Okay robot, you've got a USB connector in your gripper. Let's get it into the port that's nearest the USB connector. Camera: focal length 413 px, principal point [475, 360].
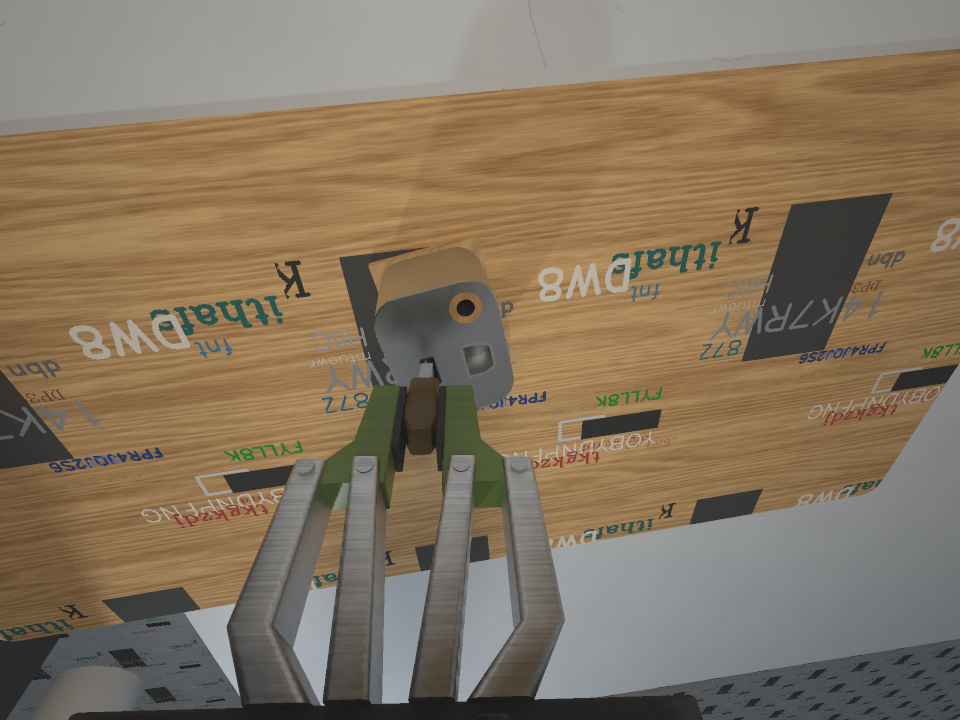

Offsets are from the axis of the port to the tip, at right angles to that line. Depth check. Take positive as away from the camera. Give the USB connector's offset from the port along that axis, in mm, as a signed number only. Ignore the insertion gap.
-5.4

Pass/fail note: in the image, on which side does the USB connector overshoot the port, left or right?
Left

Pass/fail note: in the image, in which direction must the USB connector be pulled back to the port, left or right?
Right

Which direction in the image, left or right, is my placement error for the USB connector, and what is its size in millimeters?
Left, 1.4 mm

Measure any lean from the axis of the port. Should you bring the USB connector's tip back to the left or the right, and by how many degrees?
The left, 5°

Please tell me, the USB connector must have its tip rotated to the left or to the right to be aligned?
To the left.

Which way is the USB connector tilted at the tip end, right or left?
Right

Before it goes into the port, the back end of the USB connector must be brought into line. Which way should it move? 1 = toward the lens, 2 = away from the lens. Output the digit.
2

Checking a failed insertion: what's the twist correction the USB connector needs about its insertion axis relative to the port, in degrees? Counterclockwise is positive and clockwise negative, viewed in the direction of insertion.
13°

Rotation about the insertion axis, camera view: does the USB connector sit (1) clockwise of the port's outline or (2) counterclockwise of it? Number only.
1

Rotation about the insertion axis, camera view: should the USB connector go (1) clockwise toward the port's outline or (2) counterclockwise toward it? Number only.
2
